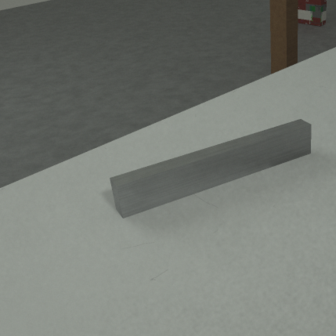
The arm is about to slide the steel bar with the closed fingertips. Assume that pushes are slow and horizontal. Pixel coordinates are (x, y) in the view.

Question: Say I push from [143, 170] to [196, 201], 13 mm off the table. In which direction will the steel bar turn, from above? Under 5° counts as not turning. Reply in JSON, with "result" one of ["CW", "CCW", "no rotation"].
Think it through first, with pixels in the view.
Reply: In the view, it goes mostly right.
The center of mass is at [219, 164].
The push's line passes below the center of mass.
Pushing right, below the center of mass, turns it counterclockwise.
Answer: {"result": "CCW"}
